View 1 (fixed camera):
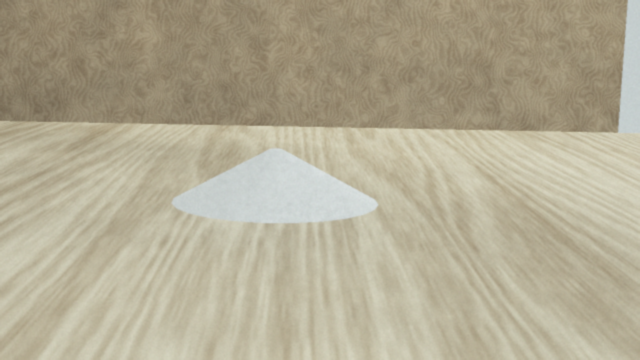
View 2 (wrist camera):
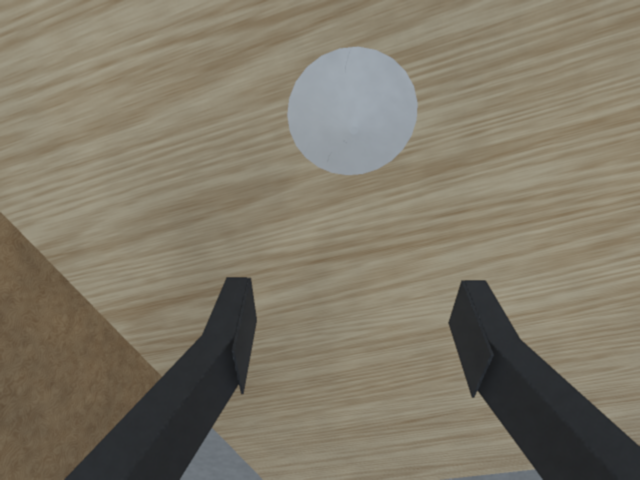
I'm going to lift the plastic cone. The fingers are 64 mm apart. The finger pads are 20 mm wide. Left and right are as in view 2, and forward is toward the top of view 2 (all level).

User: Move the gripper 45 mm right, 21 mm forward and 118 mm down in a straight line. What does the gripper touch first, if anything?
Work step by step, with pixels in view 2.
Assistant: Path of the gripper's tip: (354, 301) to (429, 108)
Height above the table: 146 mm to 28 mm
Nothing is in the way.
Answer: Nothing
